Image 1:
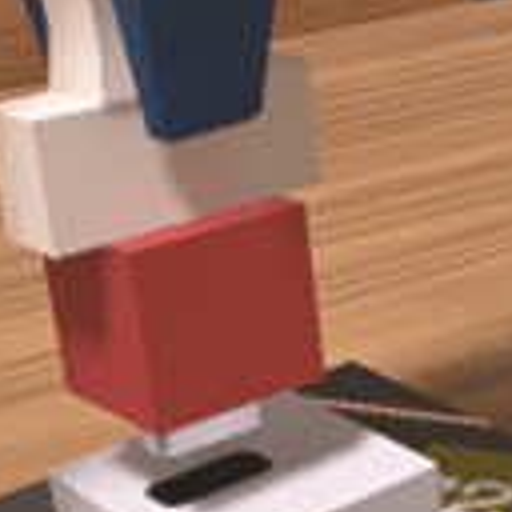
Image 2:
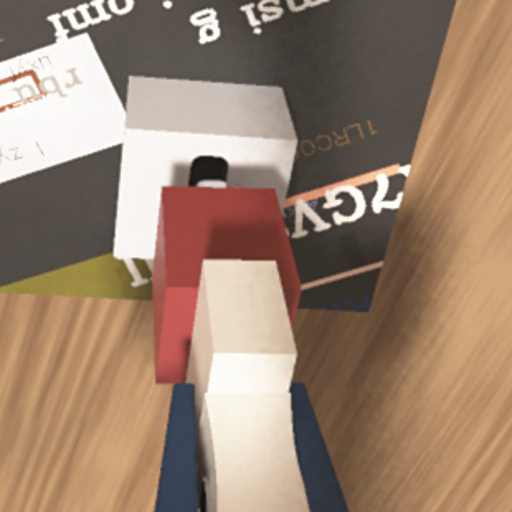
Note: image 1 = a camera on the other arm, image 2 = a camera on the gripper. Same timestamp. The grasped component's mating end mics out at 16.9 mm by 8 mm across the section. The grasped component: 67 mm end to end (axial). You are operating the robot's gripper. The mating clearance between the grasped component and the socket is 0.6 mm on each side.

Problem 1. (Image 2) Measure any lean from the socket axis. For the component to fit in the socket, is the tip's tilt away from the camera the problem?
No
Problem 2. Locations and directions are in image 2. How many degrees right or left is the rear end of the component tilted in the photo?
2° right.
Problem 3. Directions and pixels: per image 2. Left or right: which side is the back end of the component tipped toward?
Right
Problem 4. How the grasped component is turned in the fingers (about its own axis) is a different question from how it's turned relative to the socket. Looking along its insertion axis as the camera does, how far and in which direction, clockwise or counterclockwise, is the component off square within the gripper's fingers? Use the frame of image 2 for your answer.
It's 6° clockwise off square in the fingers.
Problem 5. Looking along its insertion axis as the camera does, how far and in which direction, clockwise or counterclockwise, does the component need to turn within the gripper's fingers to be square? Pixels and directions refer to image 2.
It needs to turn 6° counterclockwise in the fingers.
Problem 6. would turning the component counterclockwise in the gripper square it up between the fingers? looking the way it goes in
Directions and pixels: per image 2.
yes
